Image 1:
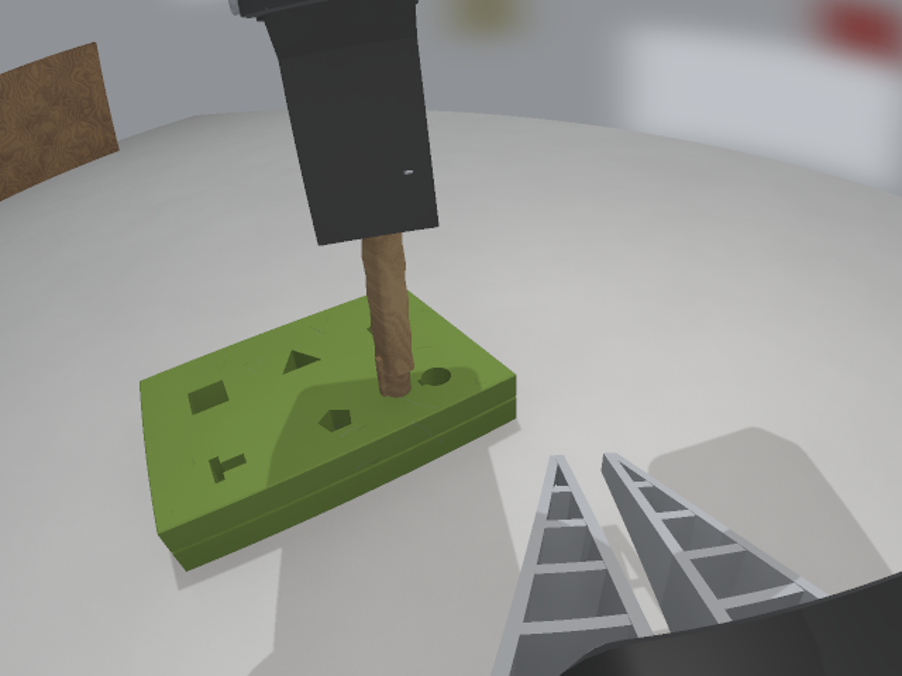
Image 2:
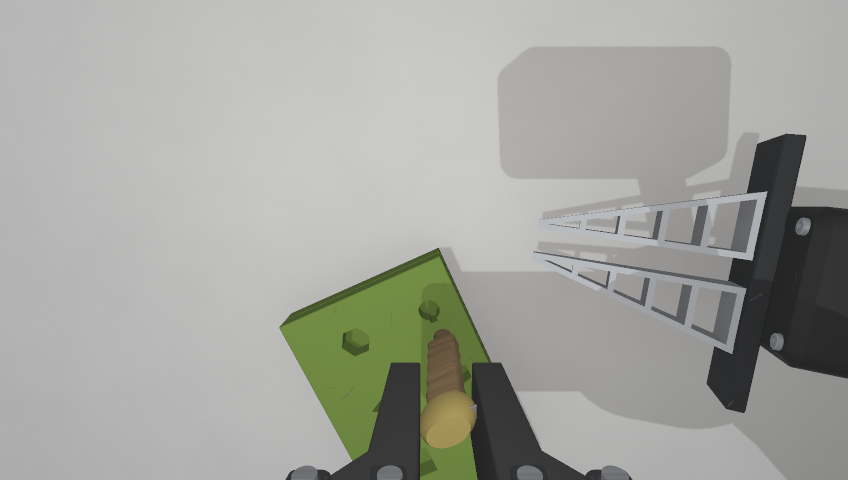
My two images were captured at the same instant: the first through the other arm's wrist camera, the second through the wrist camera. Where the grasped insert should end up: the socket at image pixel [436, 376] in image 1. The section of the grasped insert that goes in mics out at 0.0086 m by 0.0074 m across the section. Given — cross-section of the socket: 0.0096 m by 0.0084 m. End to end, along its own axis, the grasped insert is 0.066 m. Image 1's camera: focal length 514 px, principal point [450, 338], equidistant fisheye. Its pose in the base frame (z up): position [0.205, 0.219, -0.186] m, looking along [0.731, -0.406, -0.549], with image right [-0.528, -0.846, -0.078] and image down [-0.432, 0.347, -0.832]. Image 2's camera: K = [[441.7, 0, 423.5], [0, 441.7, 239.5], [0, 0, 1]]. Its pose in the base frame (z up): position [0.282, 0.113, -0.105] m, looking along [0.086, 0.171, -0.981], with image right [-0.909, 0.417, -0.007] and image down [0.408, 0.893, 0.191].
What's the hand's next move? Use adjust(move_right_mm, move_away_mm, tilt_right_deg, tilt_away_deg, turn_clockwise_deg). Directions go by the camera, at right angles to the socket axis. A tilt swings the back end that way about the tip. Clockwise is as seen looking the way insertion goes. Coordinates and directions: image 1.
adjust(10.9, 5.3, -3, -1, 1)
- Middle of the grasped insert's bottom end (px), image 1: [397, 389]
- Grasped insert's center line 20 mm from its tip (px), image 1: [390, 325]
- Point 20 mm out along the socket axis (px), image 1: [428, 314]
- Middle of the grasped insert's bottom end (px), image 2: [442, 337]
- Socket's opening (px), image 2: [429, 310]
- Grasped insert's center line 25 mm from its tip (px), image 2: [444, 364]
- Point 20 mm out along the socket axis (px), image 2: [429, 330]
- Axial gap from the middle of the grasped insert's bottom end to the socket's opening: 1.5 mm
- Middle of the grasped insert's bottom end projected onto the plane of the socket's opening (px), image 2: [442, 335]
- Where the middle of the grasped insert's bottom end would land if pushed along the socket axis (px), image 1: [398, 393]
